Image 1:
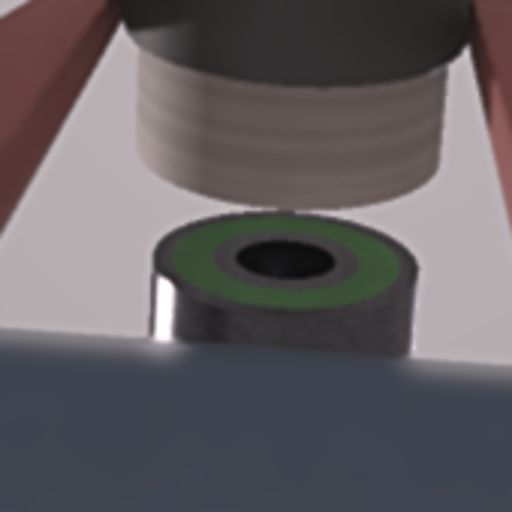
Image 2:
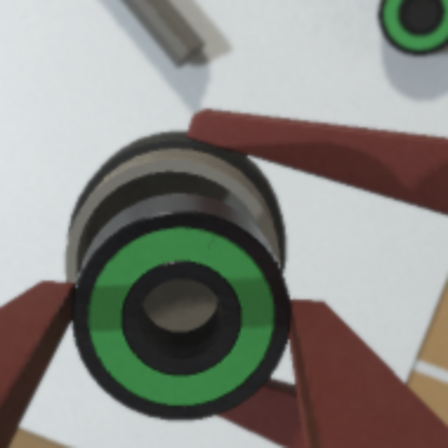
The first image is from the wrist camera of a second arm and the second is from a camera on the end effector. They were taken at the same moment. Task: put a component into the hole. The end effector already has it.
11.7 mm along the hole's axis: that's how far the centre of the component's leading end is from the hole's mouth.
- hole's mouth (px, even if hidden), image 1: [288, 145]
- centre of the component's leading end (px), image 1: [286, 259]
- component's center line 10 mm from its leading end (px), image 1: [280, 349]
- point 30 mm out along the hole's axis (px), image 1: [272, 406]
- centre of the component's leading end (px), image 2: [179, 294]
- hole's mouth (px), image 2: [171, 267]
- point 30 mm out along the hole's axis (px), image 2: [158, 323]
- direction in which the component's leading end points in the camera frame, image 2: [0.00, -0.28, 0.96]
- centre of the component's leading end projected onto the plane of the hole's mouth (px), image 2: [183, 274]
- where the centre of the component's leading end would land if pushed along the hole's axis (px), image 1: [292, 153]
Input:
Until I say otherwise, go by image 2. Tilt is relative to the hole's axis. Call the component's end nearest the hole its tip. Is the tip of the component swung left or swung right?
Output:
It's swung left.
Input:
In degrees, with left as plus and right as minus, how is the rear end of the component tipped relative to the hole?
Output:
-4°
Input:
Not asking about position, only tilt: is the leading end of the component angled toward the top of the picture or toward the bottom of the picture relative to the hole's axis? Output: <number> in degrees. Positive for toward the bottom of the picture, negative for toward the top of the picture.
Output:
-1
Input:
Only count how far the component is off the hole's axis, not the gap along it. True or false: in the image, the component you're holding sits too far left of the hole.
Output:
False
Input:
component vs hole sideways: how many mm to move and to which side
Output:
1.7 mm, left
